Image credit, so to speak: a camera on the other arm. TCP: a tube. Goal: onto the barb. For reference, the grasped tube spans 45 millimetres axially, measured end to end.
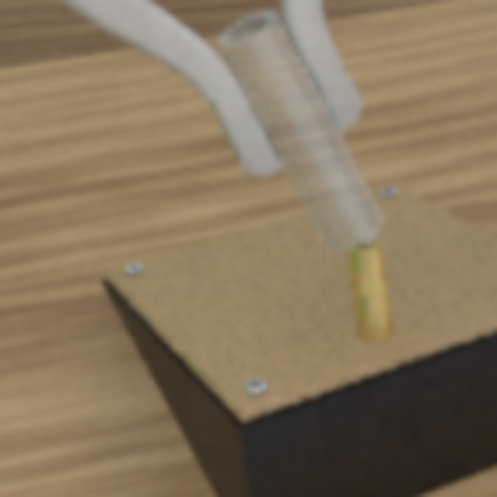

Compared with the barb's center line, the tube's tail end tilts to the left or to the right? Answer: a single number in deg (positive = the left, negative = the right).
18
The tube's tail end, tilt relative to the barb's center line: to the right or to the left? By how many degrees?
left, 18 degrees
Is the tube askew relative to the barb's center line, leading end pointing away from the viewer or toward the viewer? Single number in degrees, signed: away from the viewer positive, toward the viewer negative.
8
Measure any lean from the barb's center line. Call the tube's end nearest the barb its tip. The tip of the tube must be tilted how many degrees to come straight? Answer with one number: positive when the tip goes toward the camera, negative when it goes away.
+8°
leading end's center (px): (353, 233)
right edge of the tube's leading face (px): (383, 220)
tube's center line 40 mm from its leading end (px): (260, 53)
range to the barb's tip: 25.9 cm
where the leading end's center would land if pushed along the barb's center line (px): (355, 247)
